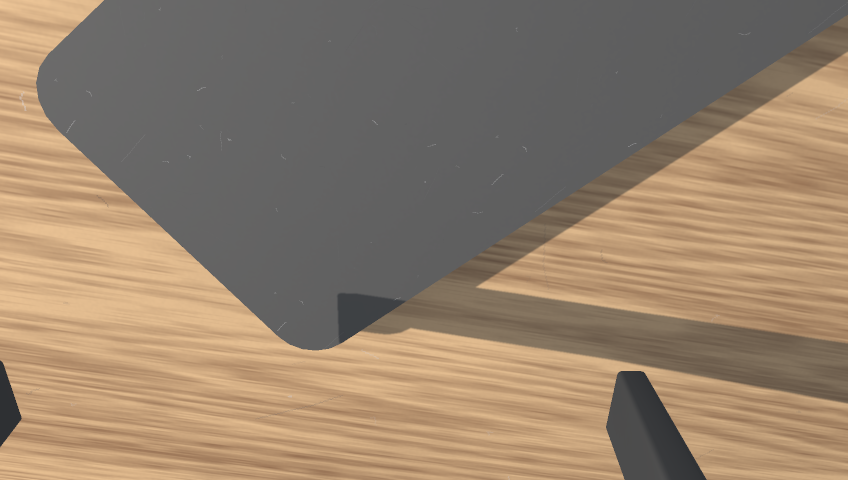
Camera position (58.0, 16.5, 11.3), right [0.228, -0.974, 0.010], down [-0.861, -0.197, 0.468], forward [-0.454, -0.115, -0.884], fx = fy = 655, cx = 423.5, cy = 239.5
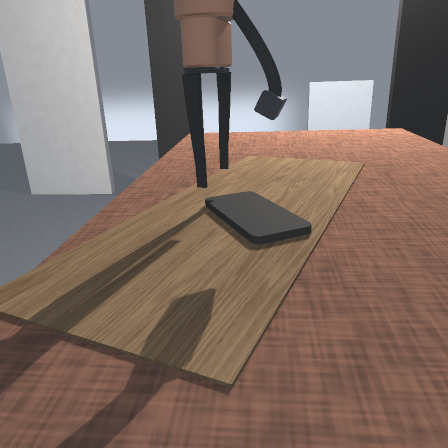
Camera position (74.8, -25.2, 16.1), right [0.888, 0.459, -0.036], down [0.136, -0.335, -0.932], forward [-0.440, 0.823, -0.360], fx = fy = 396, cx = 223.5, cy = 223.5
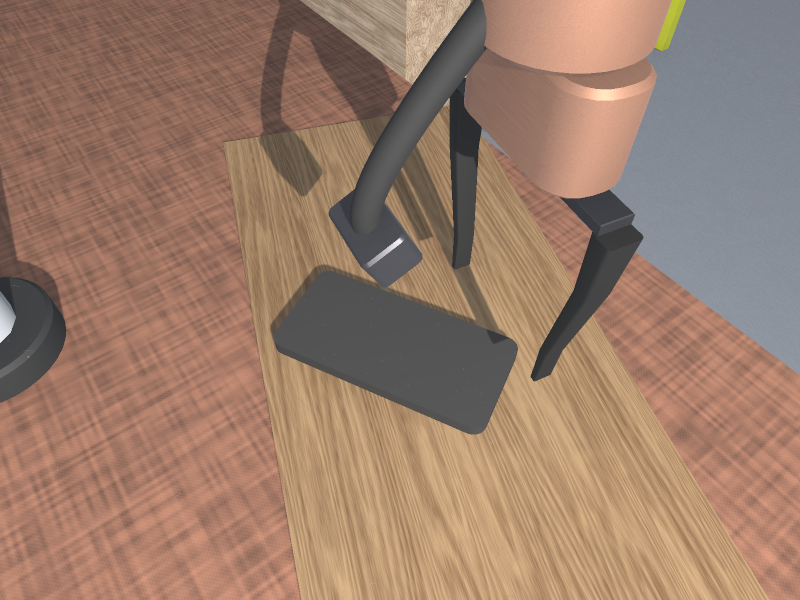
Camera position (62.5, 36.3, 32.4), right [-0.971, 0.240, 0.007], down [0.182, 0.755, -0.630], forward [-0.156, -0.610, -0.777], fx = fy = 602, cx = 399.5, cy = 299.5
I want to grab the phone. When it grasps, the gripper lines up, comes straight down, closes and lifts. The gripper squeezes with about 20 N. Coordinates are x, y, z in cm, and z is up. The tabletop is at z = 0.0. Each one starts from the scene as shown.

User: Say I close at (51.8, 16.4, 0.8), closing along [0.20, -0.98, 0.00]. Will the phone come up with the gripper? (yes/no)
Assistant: no

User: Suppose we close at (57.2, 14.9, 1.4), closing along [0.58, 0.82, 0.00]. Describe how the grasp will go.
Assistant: The fingers miss it, and close on air.

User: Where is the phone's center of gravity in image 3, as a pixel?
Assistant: (395, 345)

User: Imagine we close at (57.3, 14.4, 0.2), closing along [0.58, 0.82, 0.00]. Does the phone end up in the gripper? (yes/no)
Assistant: yes

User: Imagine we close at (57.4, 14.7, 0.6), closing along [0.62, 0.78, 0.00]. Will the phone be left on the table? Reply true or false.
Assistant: false

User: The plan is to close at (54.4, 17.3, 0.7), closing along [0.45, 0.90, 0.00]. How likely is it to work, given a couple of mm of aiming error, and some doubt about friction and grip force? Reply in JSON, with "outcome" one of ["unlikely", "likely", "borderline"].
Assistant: {"outcome": "borderline"}
